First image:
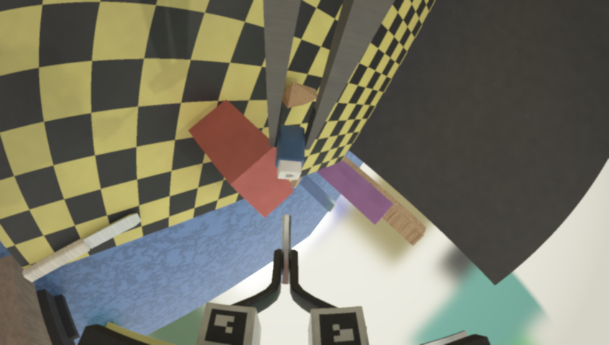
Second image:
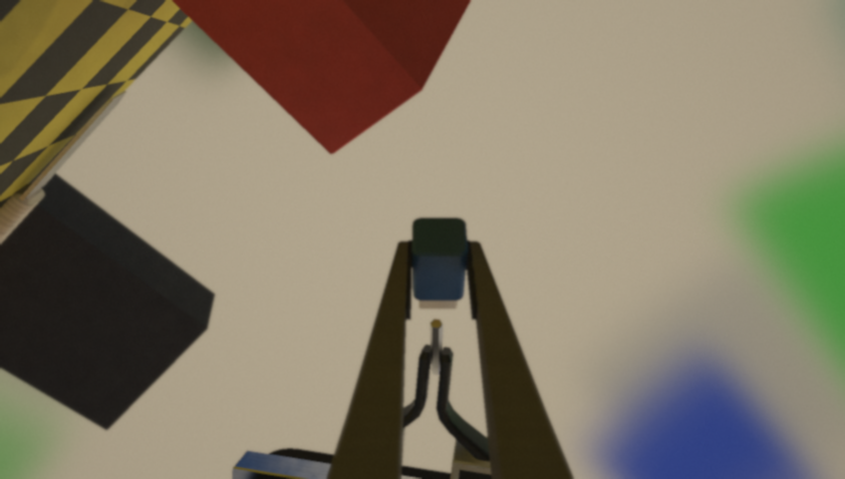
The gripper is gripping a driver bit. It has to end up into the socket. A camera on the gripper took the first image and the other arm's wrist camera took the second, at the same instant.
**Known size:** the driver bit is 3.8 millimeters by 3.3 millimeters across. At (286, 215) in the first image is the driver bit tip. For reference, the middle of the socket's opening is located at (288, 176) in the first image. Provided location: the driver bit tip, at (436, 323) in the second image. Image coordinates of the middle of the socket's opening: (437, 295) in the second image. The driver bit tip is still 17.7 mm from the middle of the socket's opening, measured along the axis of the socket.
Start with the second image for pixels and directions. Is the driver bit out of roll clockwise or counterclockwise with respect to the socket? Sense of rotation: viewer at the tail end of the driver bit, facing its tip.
Counterclockwise
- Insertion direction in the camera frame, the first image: [0.02, -0.92, 0.39]
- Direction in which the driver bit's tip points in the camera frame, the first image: [0.01, -0.94, 0.34]
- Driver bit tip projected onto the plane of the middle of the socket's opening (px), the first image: (288, 178)
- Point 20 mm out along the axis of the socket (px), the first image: (287, 219)
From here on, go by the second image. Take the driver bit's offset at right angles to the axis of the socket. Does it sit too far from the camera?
Yes.
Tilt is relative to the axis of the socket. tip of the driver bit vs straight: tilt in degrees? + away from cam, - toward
-3.1°
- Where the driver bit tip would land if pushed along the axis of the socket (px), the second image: (437, 286)
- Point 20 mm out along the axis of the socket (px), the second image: (436, 336)
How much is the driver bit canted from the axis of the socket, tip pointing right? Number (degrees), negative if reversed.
-1.1
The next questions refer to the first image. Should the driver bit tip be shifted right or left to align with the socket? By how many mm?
0 mm
